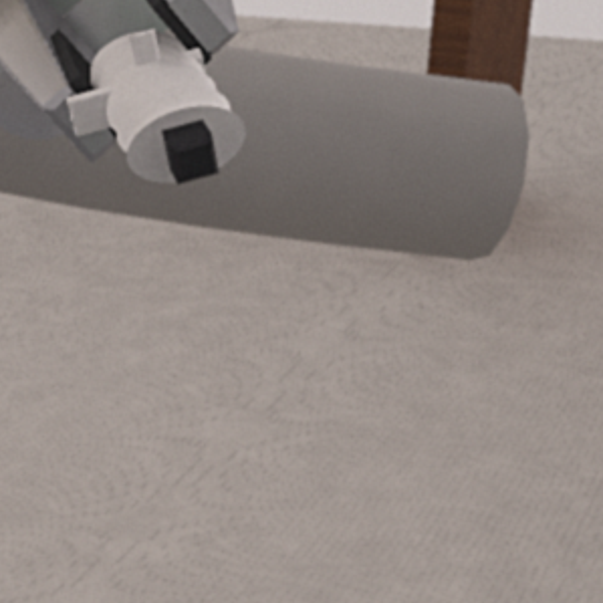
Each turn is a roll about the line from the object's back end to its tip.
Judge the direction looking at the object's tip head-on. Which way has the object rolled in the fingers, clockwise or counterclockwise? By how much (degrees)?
Clockwise, 28°

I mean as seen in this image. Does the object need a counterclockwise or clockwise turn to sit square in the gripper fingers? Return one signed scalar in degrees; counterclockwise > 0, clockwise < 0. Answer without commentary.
28

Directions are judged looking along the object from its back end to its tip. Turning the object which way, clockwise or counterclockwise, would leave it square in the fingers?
Clockwise

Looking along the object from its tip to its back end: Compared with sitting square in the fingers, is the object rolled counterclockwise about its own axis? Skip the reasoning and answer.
No
